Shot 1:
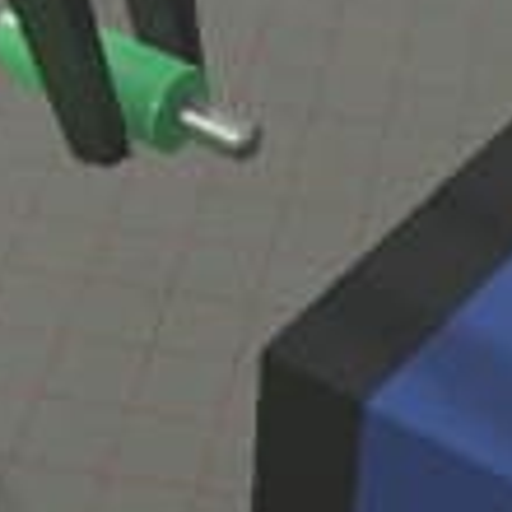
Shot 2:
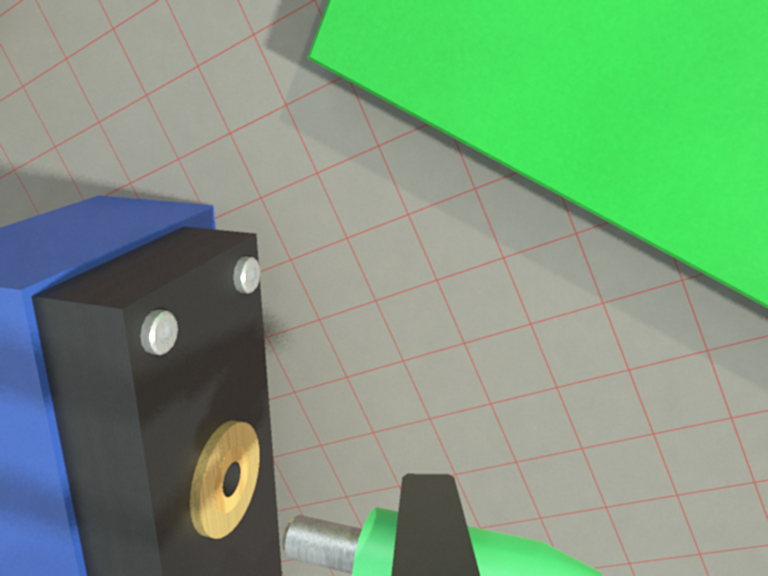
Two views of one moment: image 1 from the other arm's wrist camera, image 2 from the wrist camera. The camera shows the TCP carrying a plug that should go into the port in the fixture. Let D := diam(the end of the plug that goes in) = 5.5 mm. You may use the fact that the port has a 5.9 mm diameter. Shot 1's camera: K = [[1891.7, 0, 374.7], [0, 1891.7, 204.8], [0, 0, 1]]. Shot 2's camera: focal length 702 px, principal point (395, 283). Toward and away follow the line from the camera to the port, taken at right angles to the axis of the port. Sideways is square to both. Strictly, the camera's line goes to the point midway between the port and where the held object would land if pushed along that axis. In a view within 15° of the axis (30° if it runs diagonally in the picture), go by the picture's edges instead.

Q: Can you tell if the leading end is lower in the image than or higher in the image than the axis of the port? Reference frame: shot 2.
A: Lower
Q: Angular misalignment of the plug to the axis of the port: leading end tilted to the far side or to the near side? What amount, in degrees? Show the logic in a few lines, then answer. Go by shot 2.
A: Leading end at (288, 535)
10 mm back along its center line: (361, 551)
If it were straight, that would be at (361, 552)
The difference has a component of 0.0 px to the near side
At about 2.2 px/mm, that's 0.0 / 2.2 = 0.0 mm
Its tail end leans asin(0.0 / 10) = 0° that way
Final answer: 0°
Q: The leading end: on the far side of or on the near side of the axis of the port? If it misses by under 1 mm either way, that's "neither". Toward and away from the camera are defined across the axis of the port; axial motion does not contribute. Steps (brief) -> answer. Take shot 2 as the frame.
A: Shot 2: leading end at (288, 535), port at (231, 479)
Shot 1: leading end at (253, 144), port at (416, 289)
Let g be the gap along the axis, d the offset away from shot 2's camera, and s the offset downward in shot 2
s ≈ 5.8 mm
In shot 2 it looks 8.9 mm out along the axis: 0.89 g + 0.45 d - 0.01 s = 8.9
In shot 1 it looks 25.5 mm out along the axis: 0.93 g - 0.35 d - 0.03 s = 25.5
Solving: g = 20.1 mm, d = -19.9 mm
Final answer: Near side
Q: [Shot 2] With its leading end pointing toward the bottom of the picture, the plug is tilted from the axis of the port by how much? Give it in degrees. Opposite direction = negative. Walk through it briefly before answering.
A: Leading end at (288, 535)
10 mm back along its center line: (361, 551)
If it were straight, that would be at (361, 552)
The difference has a component of 0.2 px toward the top of the picture
At about 8.52 px/mm, that's 0.2 / 8.52 = 0.0 mm
Its tail end leans asin(0.0 / 10) = 0° that way
Final answer: 0
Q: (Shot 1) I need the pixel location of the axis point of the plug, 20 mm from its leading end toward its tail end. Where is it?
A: (124, 85)
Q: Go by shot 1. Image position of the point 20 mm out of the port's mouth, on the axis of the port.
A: (287, 227)
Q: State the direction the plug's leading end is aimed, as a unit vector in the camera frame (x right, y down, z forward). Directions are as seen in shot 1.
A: [0.84, 0.38, -0.39]
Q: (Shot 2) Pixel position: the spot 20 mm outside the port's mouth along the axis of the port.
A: (343, 503)
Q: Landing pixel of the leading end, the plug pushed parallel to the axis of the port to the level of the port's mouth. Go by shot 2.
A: (157, 504)
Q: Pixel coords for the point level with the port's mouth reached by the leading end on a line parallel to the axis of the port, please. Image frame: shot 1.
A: (391, 208)
